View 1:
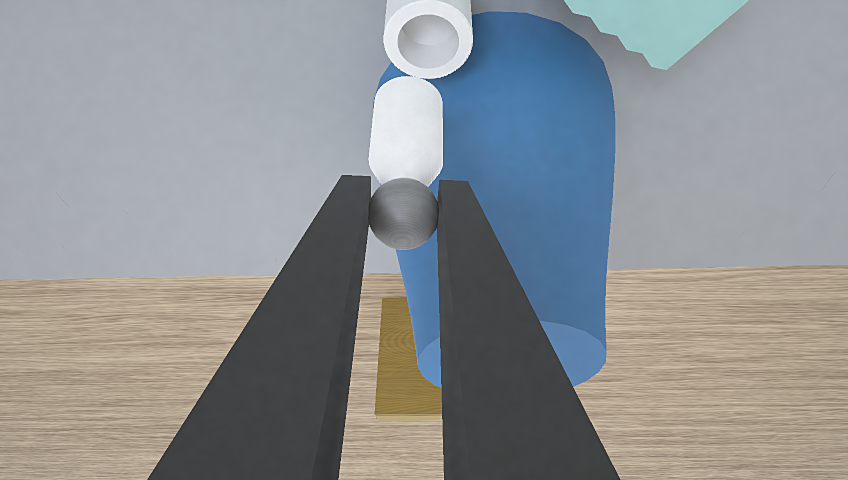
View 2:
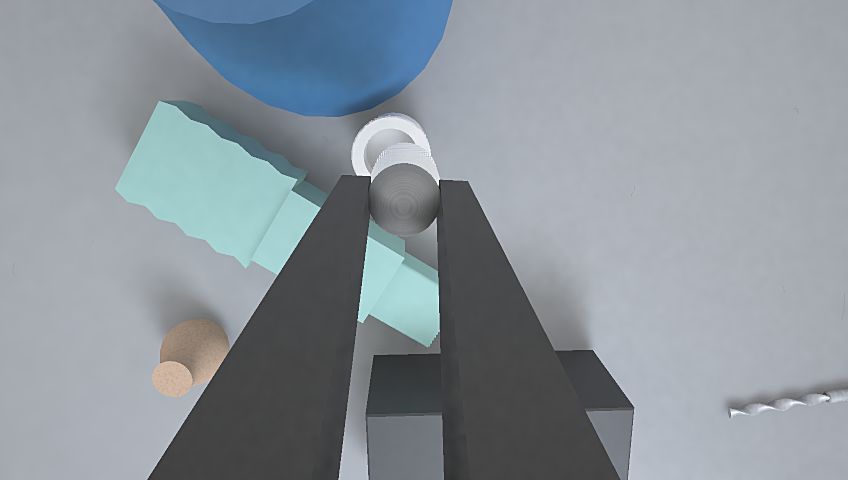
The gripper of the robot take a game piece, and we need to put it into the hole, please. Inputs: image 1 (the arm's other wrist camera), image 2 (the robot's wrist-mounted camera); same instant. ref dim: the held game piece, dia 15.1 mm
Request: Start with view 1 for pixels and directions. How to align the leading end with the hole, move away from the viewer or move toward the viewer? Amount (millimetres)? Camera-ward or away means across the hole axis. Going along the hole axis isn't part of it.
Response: Away, 2 mm

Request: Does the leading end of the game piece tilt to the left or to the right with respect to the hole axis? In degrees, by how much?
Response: 0 deg
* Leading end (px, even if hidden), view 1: [408, 103]
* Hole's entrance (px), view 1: [428, 42]
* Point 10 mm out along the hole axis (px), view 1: [427, 67]
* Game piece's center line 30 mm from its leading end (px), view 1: [403, 205]
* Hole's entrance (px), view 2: [391, 156]
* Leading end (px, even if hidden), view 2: [405, 174]
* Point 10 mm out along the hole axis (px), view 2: [390, 160]
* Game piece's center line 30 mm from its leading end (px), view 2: [404, 197]
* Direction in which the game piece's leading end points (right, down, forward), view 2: [-0.02, -0.27, 0.96]
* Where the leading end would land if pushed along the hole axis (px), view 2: [405, 162]
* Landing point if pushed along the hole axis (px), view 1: [411, 36]

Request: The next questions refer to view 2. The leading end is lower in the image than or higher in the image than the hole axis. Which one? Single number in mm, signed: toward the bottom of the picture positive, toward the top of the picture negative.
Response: +2

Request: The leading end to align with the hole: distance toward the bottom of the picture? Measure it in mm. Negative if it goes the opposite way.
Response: -2
